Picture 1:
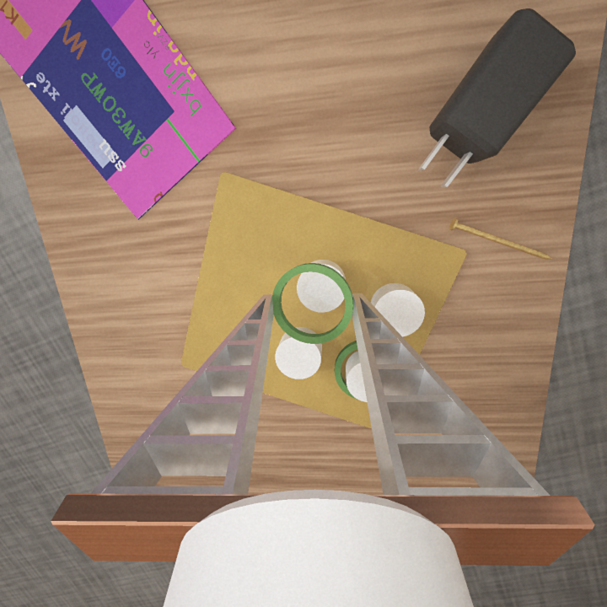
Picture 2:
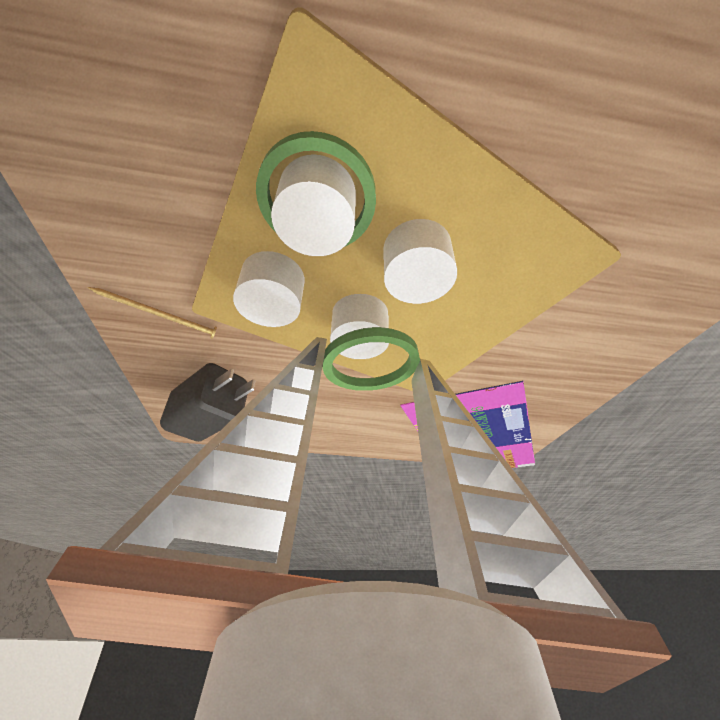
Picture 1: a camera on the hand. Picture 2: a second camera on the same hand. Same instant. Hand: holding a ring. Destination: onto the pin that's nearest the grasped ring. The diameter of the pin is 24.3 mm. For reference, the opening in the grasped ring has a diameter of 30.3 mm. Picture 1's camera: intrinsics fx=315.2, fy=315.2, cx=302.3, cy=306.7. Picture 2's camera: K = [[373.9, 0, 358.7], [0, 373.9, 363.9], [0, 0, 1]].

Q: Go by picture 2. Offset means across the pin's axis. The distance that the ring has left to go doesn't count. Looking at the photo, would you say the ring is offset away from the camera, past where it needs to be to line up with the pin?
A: No
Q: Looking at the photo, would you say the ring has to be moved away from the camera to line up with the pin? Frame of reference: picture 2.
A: Yes
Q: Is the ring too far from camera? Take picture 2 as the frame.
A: No
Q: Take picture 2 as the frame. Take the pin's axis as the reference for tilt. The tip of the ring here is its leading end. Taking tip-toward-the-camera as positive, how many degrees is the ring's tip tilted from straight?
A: 2 degrees
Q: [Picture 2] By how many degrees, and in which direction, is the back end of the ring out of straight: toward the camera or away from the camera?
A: 2°, away from the camera
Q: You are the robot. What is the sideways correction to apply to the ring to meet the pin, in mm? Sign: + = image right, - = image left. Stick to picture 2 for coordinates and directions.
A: -4.3 mm
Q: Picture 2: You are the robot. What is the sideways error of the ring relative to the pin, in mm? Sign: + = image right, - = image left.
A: +4.3 mm
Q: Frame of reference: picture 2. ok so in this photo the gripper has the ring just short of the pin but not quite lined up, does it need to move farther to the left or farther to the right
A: farther to the left
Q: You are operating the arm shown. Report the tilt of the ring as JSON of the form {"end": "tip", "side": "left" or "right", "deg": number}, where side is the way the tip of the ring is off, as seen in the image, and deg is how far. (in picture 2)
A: {"end": "tip", "side": "left", "deg": 6}
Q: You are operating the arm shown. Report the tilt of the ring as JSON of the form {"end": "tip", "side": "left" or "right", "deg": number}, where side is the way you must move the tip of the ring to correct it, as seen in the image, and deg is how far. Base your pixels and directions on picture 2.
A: {"end": "tip", "side": "right", "deg": 6}
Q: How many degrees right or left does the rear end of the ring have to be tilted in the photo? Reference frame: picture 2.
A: 6° left.
